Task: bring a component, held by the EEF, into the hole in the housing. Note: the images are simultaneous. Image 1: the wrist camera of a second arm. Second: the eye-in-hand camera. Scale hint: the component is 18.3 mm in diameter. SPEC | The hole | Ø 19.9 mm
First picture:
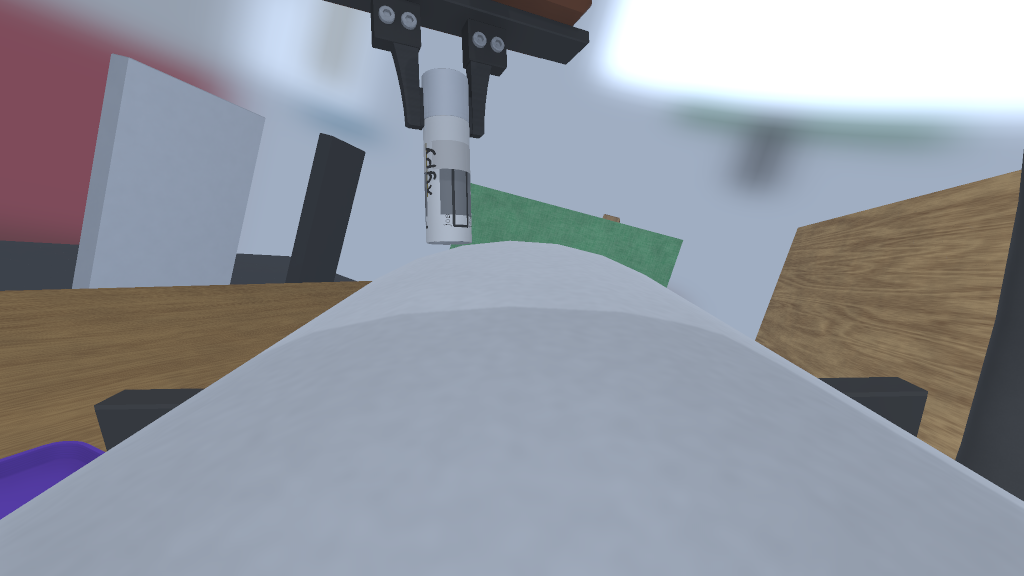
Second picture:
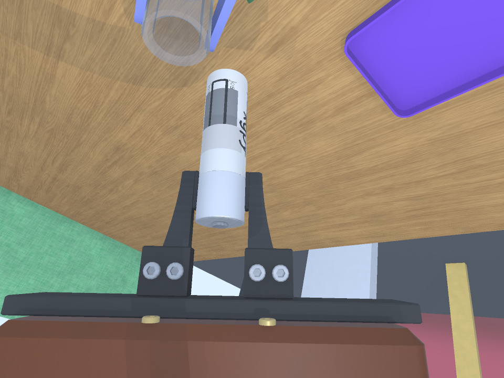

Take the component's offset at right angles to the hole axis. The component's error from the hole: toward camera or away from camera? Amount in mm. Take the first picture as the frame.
Away from camera, 4.2 mm.
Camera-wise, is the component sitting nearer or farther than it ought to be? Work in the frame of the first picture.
farther
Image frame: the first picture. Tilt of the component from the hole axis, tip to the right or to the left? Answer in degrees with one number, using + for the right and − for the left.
0
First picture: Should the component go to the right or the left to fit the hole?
It should go to the right.
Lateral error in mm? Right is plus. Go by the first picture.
-24.4 mm
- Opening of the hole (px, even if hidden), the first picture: [510, 268]
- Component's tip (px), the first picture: [449, 243]
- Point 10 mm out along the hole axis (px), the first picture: [510, 243]
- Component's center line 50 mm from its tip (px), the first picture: [445, 117]
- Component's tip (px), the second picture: [227, 83]
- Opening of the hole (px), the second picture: [176, 41]
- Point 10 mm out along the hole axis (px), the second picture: [173, 59]
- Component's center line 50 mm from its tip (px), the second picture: [222, 185]
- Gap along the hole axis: 10.5 mm
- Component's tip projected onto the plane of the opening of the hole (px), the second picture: [228, 65]
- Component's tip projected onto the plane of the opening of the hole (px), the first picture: [449, 269]
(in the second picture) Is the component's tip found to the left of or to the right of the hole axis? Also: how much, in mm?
Right, 23.4 mm
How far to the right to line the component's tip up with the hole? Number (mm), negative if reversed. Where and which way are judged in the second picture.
-23.4
